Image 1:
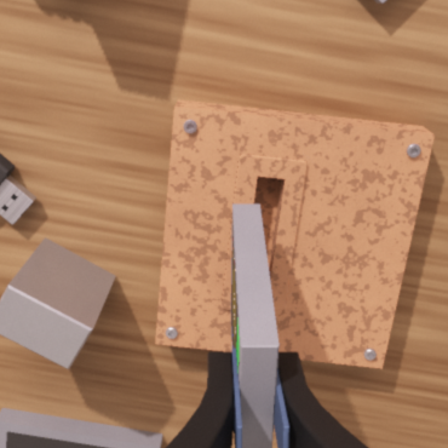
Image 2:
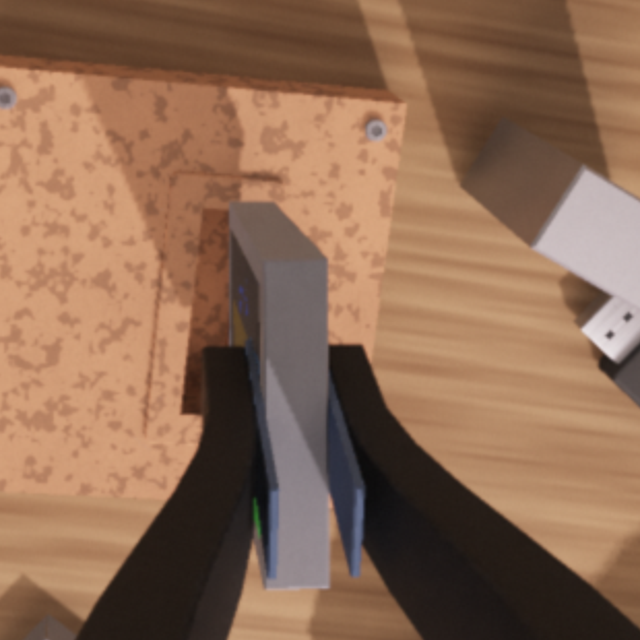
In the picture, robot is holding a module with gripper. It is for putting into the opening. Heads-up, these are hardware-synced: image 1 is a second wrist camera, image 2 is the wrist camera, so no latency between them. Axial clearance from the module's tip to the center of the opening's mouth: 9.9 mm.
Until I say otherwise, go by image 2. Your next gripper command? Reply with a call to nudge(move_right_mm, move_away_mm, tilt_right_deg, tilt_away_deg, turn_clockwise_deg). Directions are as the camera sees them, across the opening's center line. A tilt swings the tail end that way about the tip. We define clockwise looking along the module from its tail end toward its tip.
nudge(-6.9, 2.2, -1, 10, 6)
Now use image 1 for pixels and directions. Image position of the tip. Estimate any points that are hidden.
x=244, y=261
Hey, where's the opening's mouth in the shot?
x=262, y=239
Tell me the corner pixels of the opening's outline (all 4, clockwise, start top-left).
x=257, y=176, x=285, y=179, x=267, y=297, x=241, y=295
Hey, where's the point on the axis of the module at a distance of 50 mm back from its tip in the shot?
x=253, y=370
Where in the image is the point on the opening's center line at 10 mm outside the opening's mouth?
x=263, y=250
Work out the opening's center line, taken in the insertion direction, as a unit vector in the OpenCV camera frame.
[0.04, -0.34, 0.94]
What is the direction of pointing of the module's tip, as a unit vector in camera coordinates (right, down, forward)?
[0.00, -0.50, 0.87]
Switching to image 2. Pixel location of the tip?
x=251, y=313
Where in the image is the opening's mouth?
x=213, y=314
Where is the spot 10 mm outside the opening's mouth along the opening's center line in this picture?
x=218, y=335
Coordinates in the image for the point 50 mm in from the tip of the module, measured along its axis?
x=282, y=390
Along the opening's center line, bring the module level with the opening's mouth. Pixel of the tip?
x=244, y=293
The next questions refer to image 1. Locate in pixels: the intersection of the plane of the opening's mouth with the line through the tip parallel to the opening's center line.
x=244, y=250
